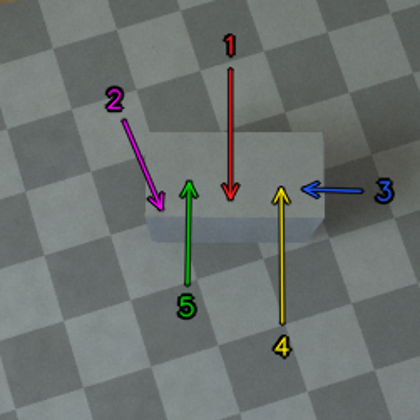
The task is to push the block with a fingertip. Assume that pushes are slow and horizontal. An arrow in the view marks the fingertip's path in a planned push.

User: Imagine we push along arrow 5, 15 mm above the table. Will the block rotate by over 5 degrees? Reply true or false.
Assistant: true
